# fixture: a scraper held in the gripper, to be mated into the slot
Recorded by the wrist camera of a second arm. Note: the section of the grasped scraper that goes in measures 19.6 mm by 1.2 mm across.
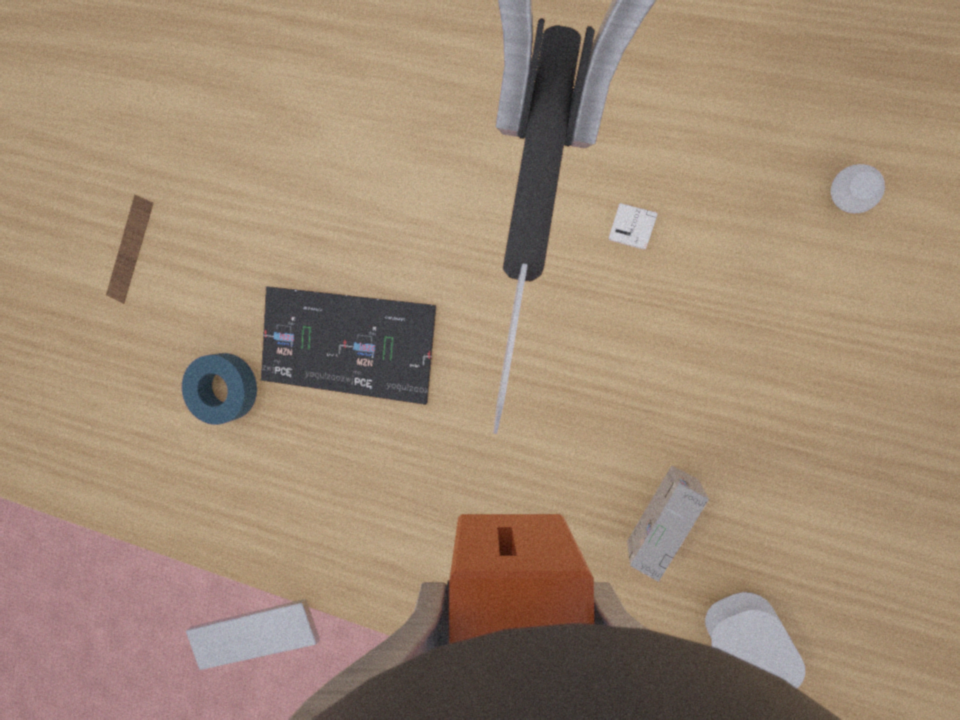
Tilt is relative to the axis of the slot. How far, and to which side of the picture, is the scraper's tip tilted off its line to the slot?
10° to the left
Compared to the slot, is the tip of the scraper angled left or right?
Left.
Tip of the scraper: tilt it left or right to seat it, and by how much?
Right by 10°
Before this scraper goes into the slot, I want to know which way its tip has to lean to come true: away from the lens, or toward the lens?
Away from the lens
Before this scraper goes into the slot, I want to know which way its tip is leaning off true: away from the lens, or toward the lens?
Toward the lens
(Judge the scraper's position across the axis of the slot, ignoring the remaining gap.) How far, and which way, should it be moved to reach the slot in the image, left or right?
3.0 mm right
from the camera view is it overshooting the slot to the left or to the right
to the left
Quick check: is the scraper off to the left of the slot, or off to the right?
It's off to the left.
